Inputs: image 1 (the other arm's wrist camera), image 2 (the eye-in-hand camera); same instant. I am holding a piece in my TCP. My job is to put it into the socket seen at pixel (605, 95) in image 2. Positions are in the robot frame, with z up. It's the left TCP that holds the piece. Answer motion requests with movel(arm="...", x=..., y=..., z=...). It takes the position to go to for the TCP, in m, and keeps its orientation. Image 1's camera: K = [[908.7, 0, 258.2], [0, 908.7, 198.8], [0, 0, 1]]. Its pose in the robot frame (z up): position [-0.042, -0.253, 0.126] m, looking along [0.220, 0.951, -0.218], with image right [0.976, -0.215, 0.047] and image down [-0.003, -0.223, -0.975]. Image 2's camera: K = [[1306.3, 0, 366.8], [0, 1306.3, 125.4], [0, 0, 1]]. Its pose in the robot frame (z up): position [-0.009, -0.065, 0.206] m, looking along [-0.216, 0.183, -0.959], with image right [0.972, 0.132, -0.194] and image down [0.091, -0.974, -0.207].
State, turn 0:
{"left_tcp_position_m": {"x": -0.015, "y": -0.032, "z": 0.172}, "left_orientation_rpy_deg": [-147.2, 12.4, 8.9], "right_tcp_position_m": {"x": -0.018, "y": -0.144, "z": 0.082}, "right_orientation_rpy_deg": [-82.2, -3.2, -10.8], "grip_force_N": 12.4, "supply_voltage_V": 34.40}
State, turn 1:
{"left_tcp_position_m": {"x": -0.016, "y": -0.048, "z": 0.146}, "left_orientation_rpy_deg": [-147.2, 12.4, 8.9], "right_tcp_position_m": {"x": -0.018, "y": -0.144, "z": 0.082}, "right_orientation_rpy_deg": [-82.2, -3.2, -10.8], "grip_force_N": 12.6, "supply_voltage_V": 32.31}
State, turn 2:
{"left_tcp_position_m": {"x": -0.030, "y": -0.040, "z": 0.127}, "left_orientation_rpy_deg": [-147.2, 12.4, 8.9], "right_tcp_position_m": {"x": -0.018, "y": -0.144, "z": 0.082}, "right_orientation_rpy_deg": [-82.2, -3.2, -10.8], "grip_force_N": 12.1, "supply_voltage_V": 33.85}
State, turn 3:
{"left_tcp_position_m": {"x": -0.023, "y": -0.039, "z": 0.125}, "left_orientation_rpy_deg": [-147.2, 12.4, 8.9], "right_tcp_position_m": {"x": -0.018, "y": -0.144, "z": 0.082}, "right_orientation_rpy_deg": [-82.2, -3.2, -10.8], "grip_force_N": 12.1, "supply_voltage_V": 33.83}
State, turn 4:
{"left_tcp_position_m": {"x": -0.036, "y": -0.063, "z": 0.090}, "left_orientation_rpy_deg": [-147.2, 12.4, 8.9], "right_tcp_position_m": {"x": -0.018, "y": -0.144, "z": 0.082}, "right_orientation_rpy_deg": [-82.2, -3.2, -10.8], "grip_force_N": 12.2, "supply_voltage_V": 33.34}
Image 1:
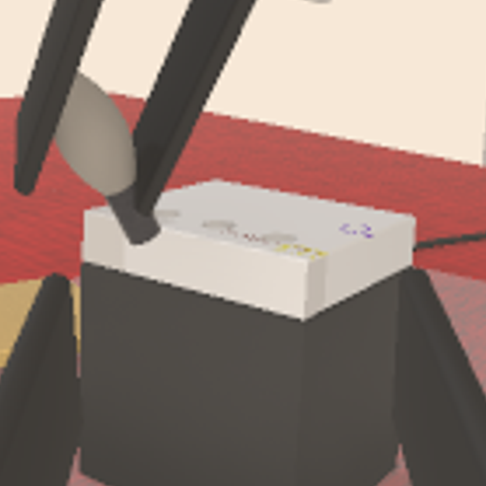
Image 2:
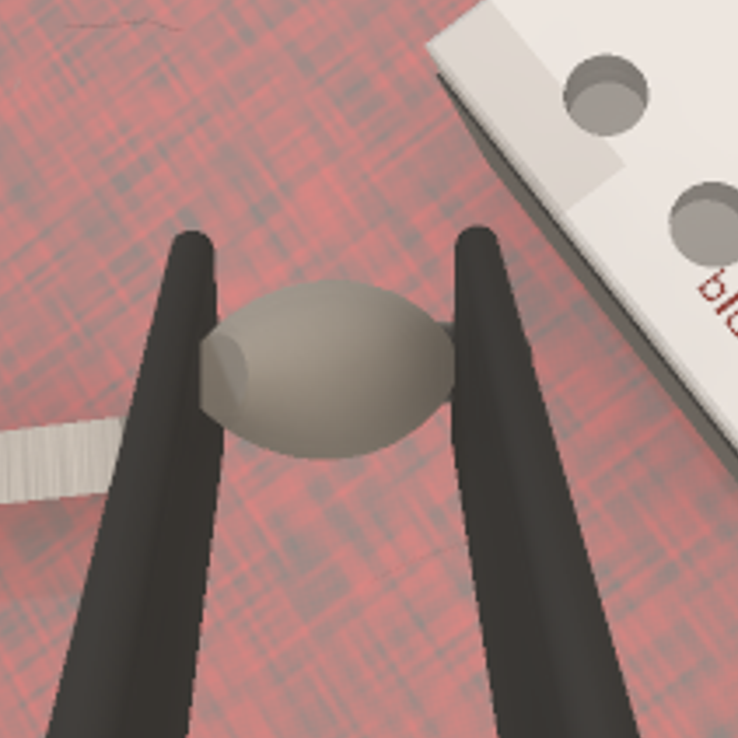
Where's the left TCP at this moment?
{"x": -0.036, "y": -0.063, "z": 0.090}
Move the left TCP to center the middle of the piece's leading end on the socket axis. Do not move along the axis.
movel(arm="left", x=-0.029, y=-0.035, z=0.090)
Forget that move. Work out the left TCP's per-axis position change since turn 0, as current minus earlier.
{"x": -0.021, "y": -0.031, "z": -0.082}
